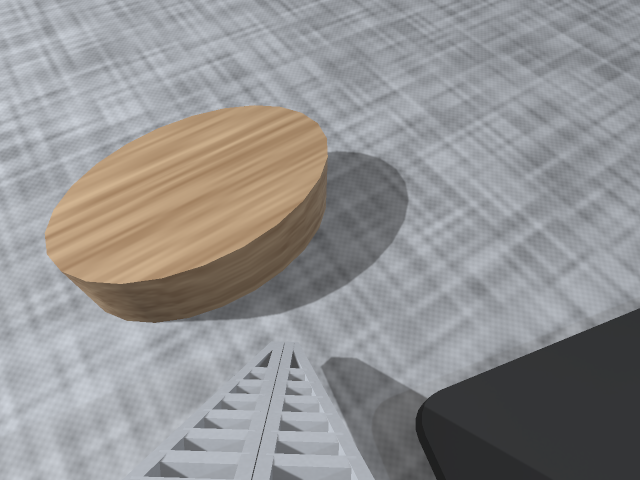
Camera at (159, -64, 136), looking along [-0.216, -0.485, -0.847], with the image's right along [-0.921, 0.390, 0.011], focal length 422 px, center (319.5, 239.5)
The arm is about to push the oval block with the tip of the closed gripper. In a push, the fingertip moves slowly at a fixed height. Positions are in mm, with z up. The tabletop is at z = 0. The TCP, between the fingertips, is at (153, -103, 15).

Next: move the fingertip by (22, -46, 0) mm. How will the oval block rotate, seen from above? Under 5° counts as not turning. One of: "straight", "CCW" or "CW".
CW
